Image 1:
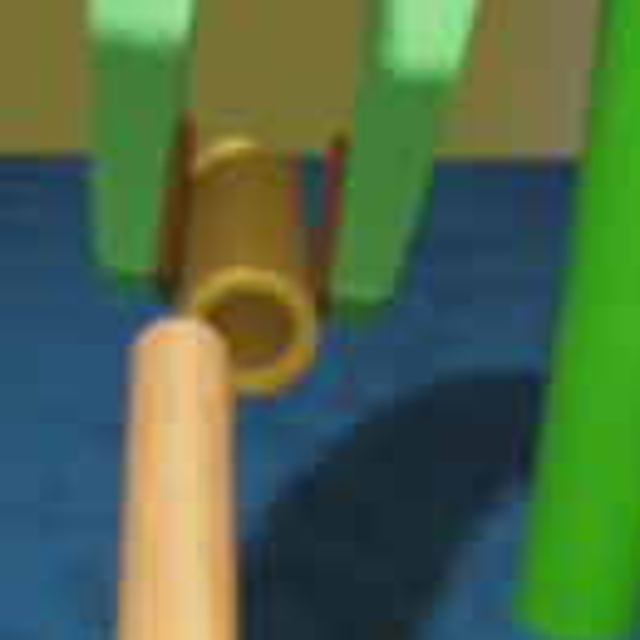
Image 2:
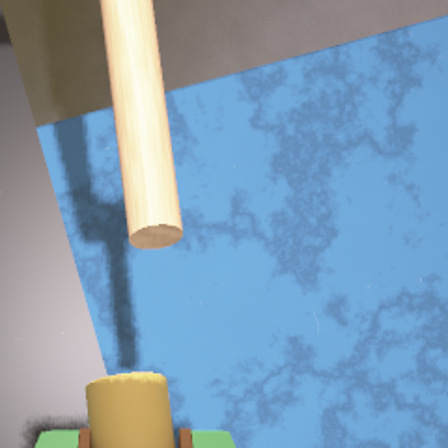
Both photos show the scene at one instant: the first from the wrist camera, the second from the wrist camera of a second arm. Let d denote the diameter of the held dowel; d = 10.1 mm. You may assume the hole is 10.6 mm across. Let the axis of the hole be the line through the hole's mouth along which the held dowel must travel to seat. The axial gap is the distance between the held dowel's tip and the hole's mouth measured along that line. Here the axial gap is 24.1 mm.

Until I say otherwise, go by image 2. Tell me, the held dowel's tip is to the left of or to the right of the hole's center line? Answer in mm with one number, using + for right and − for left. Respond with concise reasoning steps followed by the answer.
Tip at (156, 237), hole at (125, 382)
Gap along the axis ≈ 24.1 mm
Pushed straight in, it lands at (172, 363)
Its miss has a component of 48.2 px right
Scale that way ≈ 5.27 px/mm
Offset = 48.2 / 5.27 = 9.1 mm
Answer: 9.1
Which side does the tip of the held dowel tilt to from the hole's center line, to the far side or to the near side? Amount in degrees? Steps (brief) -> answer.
Tip at (156, 237)
30 mm back along its center line: (137, 88)
If it were straight, that would be at (137, 88)
The difference has a component of 0.0 px to the far side
At about 3.63 px/mm, that's 0.0 / 3.63 = 0.0 mm
Its back end leans asin(0.0 / 30) = 0° that way
Answer: 0°
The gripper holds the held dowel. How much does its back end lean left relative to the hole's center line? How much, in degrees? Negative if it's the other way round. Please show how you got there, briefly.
Tip at (156, 237)
30 mm back along its center line: (137, 88)
If it were straight, that would be at (137, 88)
The difference has a component of 0.0 px right
At about 5.25 px/mm, that's 0.0 / 5.25 = 0.0 mm
Its back end leans asin(0.0 / 30) = 0° that way
Answer: 0
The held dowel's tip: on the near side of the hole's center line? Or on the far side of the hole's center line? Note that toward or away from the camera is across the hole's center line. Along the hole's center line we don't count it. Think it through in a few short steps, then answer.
Image 2: tip at (156, 237), hole at (125, 382)
Image 1: tip at (179, 362), hole at (248, 337)
Let g be the gap along the axis, d the offset away from image 2's camera, and s the offset to the right in image 2
s ≈ 9.1 mm
In image 2 it looks 25.9 mm out along the axis: 0.98 g - 0.22 d + 0.01 s = 25.9
In image 1 it looks 2.1 mm out along the axis: 0.52 g + 0.84 d - 0.15 s = 2.1
Solving: g = 23.9 mm, d = -10.7 mm
Answer: Near side
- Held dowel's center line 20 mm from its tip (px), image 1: (178, 479)
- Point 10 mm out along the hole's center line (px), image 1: (250, 384)
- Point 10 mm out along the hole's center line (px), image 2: (120, 333)
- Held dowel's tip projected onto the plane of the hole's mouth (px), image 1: (181, 246)
